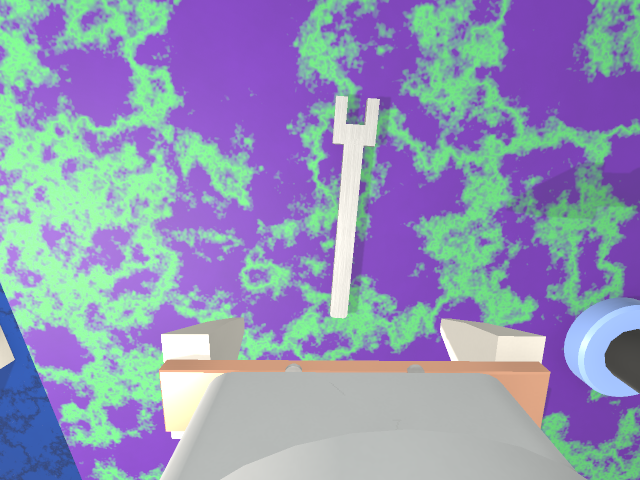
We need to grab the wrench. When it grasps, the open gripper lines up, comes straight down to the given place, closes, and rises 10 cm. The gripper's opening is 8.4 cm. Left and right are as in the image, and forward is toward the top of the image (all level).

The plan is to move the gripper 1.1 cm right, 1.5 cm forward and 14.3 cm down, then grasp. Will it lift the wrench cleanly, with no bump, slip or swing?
Yes.

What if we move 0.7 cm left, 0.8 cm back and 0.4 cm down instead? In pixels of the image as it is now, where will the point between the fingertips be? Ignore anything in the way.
(326, 337)

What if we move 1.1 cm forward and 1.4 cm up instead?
(345, 315)
